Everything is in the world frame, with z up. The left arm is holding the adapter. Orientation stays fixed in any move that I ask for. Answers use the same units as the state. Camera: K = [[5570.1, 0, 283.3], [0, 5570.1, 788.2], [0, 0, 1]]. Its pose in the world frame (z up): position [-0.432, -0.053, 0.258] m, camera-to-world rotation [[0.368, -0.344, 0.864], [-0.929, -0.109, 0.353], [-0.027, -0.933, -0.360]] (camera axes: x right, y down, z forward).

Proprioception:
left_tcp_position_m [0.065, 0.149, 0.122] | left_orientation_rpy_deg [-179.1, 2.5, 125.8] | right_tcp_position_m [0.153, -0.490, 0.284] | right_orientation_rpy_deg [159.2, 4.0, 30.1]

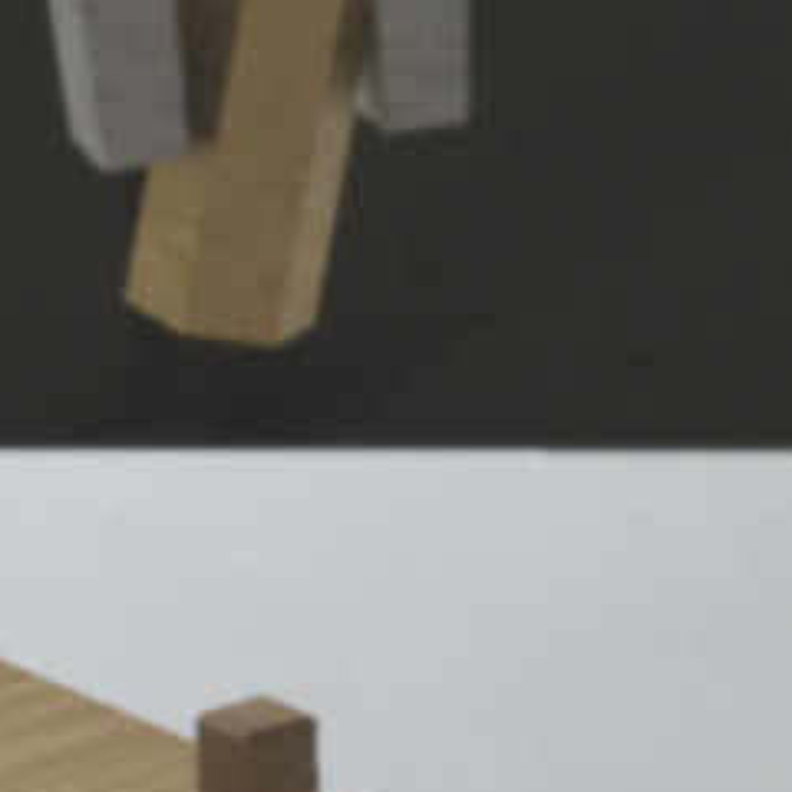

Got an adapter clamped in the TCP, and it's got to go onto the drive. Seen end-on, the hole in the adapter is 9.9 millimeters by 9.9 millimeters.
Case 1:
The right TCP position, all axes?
[0.153, -0.490, 0.284]
